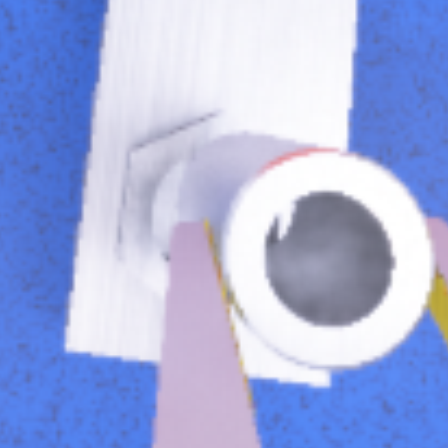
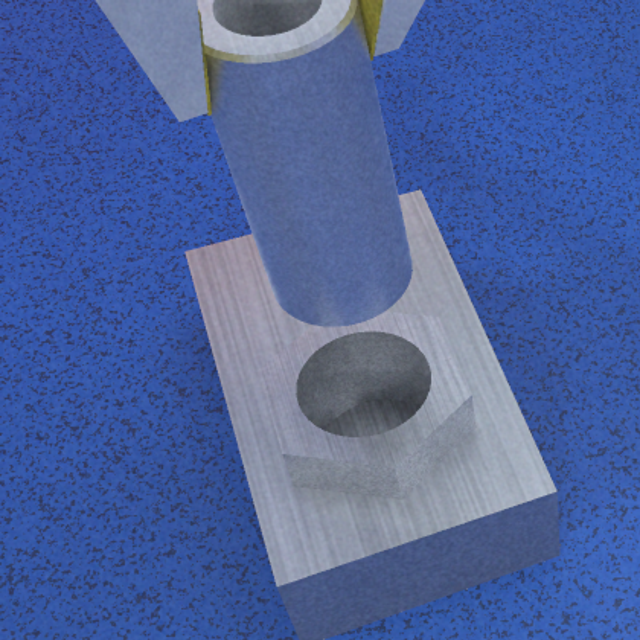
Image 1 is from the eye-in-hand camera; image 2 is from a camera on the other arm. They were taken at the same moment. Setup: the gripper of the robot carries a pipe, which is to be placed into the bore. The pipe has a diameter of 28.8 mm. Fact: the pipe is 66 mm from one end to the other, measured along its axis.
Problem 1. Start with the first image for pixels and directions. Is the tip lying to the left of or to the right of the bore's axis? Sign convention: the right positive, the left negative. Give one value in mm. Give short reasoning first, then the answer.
Tip at [248, 204], bore at [216, 218]
Gap along the axis ≈ 28.9 mm
Pushed straight in, it lands at [225, 191]
Its miss has a component of 10.0 px to the right
Scale that way ≈ 4.34 px/mm
Offset = 10.0 / 4.34 = 2.3 mm
Final answer: 2.3
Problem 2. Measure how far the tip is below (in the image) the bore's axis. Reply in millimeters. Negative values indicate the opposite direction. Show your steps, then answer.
Tip at [248, 204], bore at [216, 218]
Gap along the axis ≈ 28.9 mm
Pushed straight in, it lands at [225, 191]
Its miss has a component of 27.1 px toward the top of the picture
Scale that way ≈ 4.53 px/mm
Offset = 27.1 / 4.53 = 6.0 mm
Final answer: -6.0
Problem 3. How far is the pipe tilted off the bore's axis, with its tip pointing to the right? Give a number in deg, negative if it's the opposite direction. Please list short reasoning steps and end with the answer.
Tip at [248, 204]
50 mm back along its center line: [302, 240]
If it were straight, that would be at [310, 239]
The difference has a component of 8.3 px to the left
At about 6.61 px/mm, that's 8.3 / 6.61 = 1.3 mm
Its tail end leans asin(1.3 / 50) = 1° that way, so its tip points to the right
Final answer: 1
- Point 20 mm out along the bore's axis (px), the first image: [230, 230]
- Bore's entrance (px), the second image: [364, 382]
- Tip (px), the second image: [342, 273]
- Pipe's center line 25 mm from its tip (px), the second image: [318, 185]
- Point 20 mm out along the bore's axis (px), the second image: [350, 324]
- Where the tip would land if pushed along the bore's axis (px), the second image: [363, 360]
